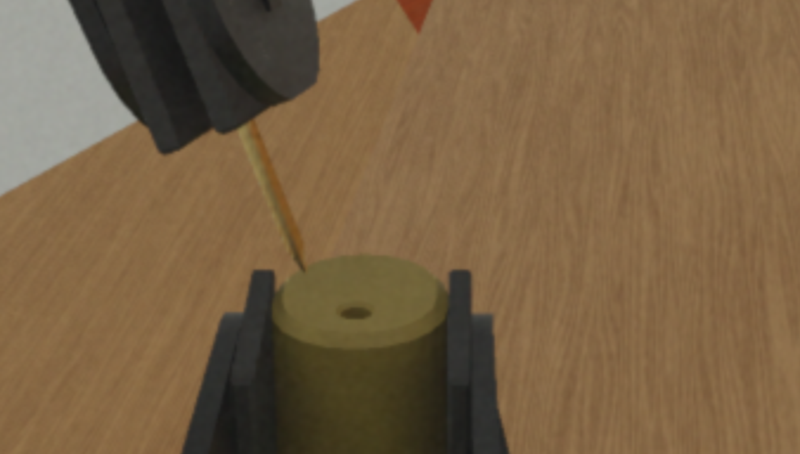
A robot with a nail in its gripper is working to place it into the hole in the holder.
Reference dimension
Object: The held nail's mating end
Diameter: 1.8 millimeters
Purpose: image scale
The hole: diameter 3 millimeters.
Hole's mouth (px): [355, 310]
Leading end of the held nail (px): [305, 272]
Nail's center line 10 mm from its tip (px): [265, 172]
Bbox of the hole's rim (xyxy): [340, 303, 371, 317]
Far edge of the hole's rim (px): [355, 303]
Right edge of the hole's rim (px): [371, 309]
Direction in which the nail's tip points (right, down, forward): [0.36, 0.93, 0.11]
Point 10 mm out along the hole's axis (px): [354, 214]

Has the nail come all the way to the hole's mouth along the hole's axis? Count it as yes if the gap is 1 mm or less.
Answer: No
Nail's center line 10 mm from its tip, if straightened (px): [302, 171]
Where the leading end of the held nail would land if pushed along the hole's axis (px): [307, 334]

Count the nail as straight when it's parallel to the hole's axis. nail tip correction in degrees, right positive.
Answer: -20

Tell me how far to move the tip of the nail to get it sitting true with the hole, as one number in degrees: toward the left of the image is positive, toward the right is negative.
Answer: 20°

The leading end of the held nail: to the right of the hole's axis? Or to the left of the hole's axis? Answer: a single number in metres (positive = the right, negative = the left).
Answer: -0.0046

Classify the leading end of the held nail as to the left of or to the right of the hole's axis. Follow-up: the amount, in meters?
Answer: 0.0046 m left

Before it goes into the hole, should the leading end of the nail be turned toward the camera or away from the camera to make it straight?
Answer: away

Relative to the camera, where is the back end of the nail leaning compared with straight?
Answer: Away from the camera

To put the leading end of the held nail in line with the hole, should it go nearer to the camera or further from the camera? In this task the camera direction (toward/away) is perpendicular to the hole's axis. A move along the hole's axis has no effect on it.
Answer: Further

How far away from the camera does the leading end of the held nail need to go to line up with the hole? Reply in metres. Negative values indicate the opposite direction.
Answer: +0.0045
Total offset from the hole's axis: 0.0064 m
